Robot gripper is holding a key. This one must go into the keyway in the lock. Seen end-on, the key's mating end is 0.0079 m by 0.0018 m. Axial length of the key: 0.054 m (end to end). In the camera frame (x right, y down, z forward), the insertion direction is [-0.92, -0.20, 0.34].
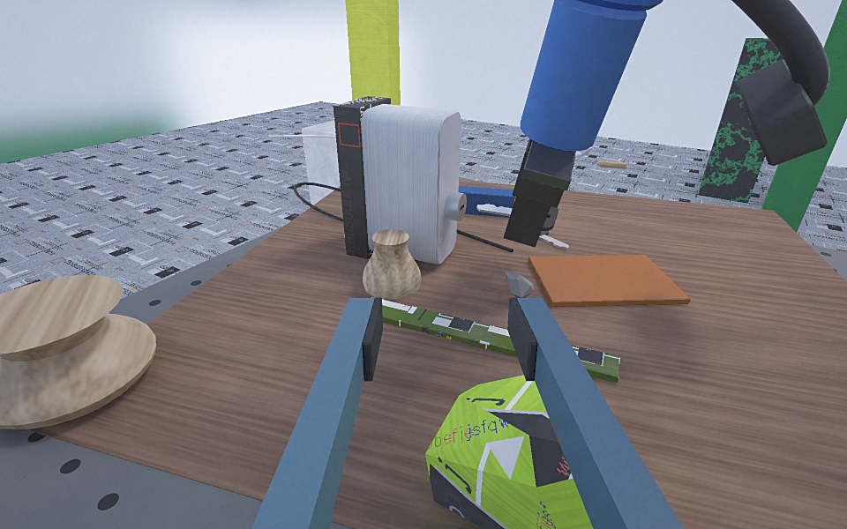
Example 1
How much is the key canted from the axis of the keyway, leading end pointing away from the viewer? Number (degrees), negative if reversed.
0

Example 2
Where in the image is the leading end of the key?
[477, 206]

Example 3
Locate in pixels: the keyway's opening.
[461, 207]

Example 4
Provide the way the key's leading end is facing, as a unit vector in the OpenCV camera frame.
[-0.92, -0.20, 0.34]

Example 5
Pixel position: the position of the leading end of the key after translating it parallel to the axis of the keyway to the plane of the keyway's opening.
[462, 204]

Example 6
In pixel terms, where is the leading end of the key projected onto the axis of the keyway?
[477, 210]
